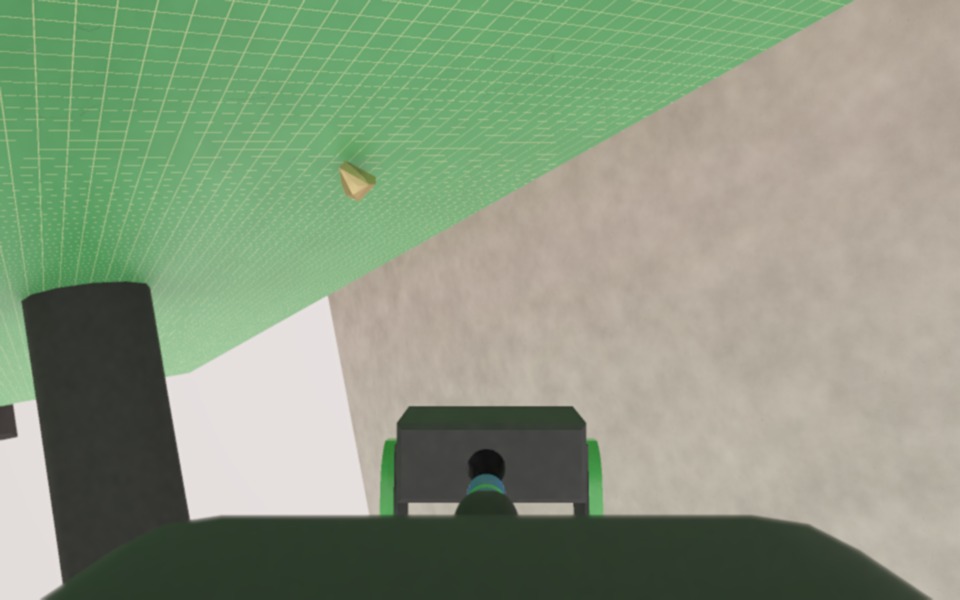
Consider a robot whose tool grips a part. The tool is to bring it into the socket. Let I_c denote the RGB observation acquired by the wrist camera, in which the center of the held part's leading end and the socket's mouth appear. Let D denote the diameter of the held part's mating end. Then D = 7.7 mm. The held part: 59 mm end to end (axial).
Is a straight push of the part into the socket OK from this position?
Yes. It's lined up and straight, so push it straight in.
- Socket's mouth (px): x=486, y=468
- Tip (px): x=486, y=492
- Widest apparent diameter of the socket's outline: 38 px
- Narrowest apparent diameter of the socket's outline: 37 px
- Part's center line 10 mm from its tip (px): x=486, y=507
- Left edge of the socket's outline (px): x=467, y=468
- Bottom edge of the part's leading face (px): x=486, y=511
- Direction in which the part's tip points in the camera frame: [0.00, 0.00, 1.00]
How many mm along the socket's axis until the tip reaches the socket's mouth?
Can't tell exactly when looking along the axis: roughly 9 to 27 mm. A look from the side would settle it.
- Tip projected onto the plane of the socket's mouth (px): x=486, y=467
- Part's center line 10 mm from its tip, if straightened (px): x=486, y=507
